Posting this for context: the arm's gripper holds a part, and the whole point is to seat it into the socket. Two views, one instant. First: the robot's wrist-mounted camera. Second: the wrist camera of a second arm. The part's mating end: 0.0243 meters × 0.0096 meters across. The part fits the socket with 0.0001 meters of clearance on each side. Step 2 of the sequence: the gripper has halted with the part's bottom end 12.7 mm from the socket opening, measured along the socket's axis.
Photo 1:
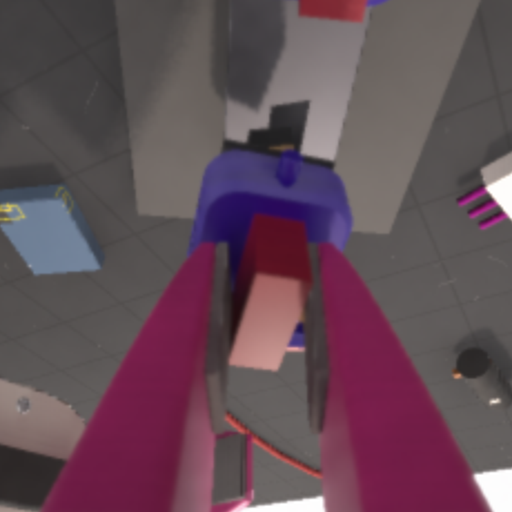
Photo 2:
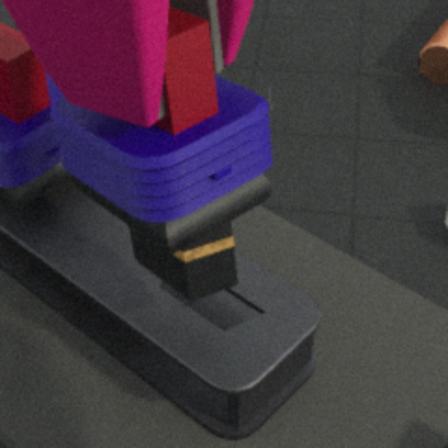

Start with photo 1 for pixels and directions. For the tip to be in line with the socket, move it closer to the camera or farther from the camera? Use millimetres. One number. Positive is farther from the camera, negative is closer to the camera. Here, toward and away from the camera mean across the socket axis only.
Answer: 1.4
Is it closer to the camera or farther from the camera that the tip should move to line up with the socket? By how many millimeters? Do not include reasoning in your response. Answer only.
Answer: 1.4 mm farther
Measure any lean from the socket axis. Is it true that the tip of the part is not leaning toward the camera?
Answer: Yes
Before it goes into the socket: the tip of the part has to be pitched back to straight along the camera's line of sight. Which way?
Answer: Toward the lens
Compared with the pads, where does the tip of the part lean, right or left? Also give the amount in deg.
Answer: 2° left
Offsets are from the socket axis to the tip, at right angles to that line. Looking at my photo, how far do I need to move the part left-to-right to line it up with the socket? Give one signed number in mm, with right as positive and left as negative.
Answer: +6.7 mm
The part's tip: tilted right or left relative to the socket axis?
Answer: left
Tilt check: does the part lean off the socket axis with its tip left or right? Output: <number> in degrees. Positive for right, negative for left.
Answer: -3
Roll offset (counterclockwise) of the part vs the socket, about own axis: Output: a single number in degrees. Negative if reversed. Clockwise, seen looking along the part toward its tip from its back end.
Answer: -8
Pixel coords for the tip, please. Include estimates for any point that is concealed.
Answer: (259, 163)
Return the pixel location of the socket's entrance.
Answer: (285, 137)
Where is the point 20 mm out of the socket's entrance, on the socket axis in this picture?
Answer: (285, 187)
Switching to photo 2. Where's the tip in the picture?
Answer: (180, 270)
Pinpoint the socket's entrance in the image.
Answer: (206, 295)
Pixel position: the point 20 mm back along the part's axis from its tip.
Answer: (168, 189)
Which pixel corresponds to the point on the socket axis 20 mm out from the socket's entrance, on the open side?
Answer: (205, 228)
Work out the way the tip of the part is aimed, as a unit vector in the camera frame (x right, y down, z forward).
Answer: [0.16, 0.83, 0.54]
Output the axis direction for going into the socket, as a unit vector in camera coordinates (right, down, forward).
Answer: [0.08, 0.75, 0.65]
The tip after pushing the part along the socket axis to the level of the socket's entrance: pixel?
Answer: (182, 312)
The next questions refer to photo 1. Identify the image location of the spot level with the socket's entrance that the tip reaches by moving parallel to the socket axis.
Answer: (260, 133)
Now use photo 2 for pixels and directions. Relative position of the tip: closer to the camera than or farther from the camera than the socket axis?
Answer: closer
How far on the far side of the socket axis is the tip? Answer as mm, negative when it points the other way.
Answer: -4.5
